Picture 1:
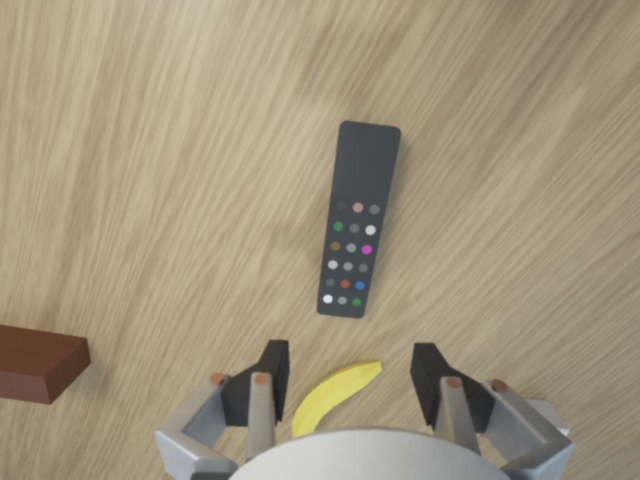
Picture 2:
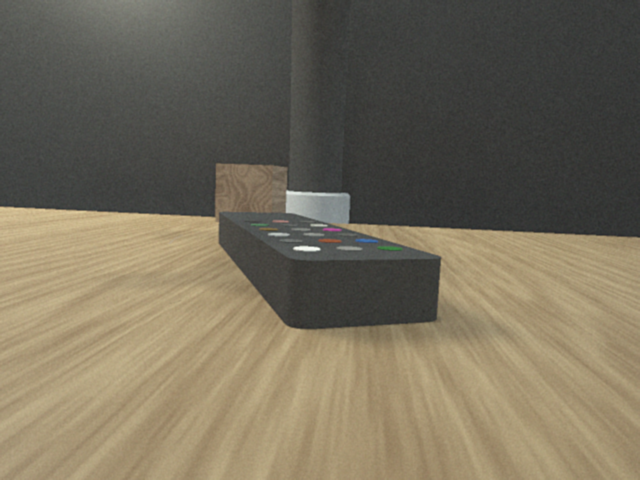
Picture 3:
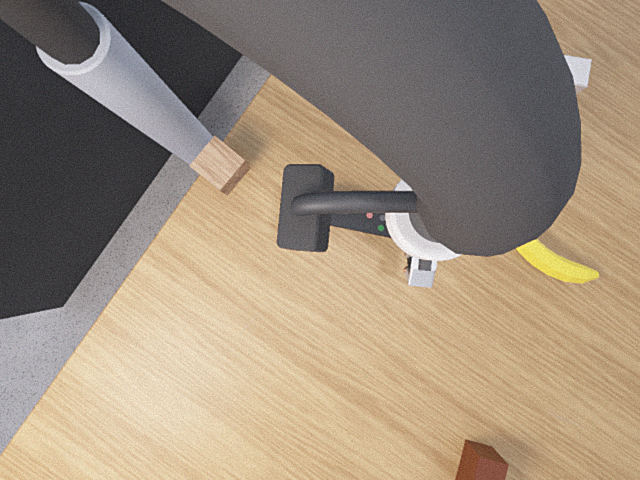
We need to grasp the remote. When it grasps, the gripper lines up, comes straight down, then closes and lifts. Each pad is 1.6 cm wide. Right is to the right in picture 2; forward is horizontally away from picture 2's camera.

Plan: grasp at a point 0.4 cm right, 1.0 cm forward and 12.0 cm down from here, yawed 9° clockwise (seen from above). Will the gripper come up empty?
No.
